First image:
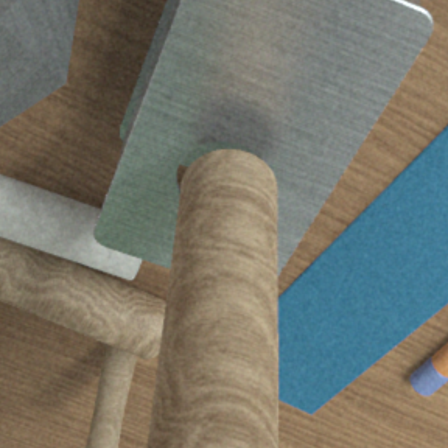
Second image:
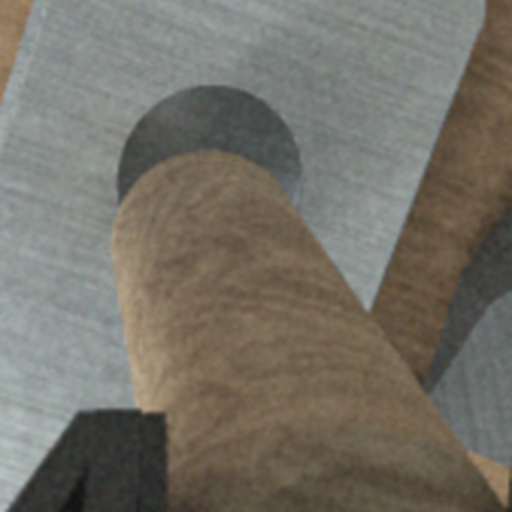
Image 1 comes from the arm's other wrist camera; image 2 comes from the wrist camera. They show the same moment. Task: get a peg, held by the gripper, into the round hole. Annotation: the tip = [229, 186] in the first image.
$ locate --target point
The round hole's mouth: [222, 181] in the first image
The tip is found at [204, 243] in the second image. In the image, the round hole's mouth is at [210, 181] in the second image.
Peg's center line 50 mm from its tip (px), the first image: [220, 333]
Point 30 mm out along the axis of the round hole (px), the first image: [214, 261]
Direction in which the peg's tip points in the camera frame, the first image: [0.08, -0.71, 0.70]
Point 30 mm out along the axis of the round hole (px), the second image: [243, 221]
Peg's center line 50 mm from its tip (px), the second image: [252, 360]
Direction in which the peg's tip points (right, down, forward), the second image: [-0.08, -0.36, 0.93]
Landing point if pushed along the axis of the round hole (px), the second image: [195, 229]
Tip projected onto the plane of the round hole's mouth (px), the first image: [231, 162]

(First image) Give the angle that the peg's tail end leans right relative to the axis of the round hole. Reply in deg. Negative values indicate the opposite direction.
1

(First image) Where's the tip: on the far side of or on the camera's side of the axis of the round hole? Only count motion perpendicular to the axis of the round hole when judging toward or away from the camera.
Camera's side

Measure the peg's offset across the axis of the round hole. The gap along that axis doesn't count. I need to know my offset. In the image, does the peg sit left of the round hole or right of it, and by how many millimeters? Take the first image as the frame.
Right of it, 1.7 mm

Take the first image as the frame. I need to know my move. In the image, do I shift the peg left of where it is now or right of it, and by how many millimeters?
Left of it, 1.7 mm

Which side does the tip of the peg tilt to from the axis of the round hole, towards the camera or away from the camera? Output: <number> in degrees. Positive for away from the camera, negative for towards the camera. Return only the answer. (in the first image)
2

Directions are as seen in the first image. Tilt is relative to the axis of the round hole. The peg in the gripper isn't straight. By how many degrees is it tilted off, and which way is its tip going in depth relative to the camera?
2°, tip away from the camera

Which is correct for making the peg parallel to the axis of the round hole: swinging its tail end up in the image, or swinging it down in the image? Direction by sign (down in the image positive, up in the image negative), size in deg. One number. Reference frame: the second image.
-2

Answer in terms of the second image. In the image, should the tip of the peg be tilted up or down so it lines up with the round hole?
down

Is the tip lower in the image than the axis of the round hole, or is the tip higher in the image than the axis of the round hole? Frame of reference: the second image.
Lower

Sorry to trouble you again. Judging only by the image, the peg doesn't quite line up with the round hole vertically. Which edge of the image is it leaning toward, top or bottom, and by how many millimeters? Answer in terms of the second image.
Bottom, 6.0 mm
